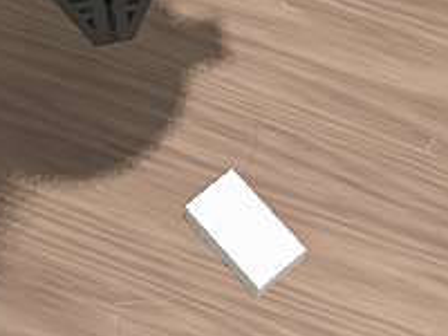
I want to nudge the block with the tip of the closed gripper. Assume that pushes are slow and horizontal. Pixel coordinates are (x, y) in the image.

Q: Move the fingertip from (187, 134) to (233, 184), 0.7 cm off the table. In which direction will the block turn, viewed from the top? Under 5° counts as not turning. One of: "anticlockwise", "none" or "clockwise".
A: clockwise
